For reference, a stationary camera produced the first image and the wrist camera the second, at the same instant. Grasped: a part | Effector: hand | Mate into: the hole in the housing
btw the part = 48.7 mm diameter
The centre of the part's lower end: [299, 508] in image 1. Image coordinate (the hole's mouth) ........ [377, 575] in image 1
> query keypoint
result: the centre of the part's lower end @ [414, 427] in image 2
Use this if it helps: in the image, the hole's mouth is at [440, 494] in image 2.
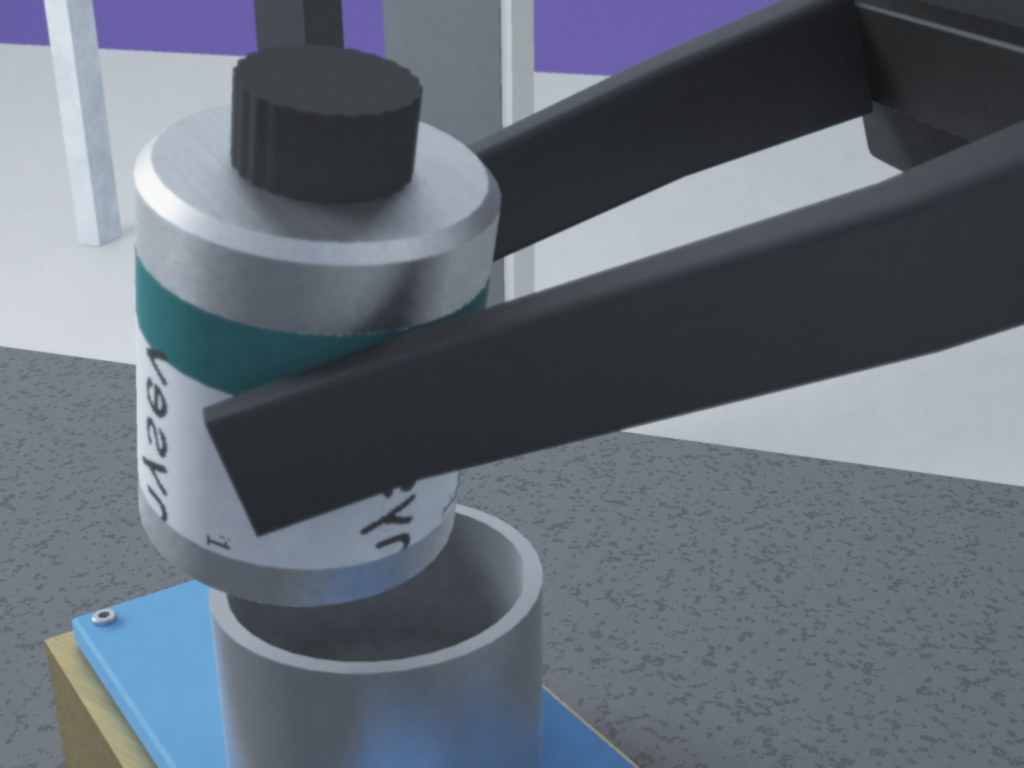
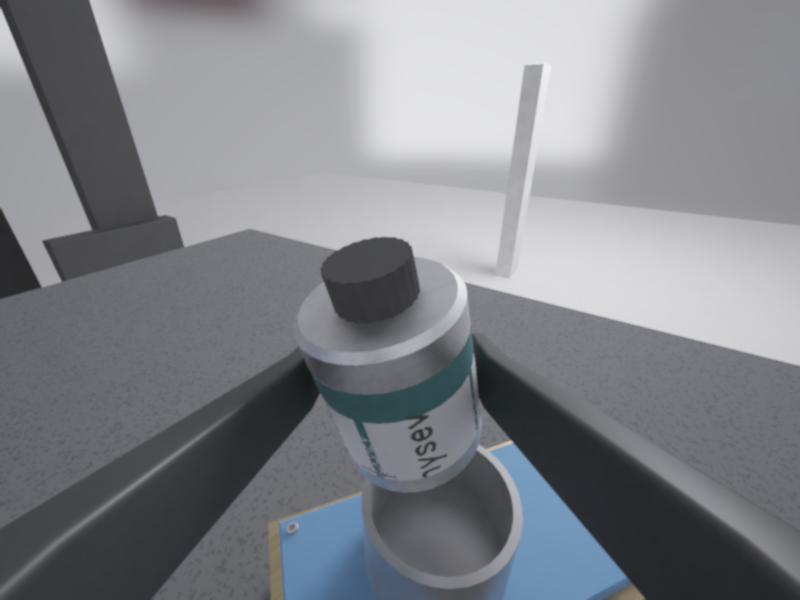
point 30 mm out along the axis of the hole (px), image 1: [368, 415]
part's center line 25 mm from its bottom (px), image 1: [308, 375]
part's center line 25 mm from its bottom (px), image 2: [400, 380]
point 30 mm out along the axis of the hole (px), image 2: [445, 435]
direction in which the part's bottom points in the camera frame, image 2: [0.20, 0.82, 0.54]
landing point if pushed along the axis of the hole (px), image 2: [413, 463]
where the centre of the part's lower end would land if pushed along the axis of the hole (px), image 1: [308, 614]
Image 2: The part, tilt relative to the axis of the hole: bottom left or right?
right
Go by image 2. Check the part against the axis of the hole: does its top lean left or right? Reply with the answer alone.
left
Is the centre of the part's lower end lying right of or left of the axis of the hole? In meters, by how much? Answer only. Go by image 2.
0.0108 m left
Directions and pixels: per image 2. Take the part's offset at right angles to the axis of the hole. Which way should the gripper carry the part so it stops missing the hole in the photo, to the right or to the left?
It should carry it to the right.
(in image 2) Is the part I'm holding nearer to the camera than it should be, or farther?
It's farther than it should be.
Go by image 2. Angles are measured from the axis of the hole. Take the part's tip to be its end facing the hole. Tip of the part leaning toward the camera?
No
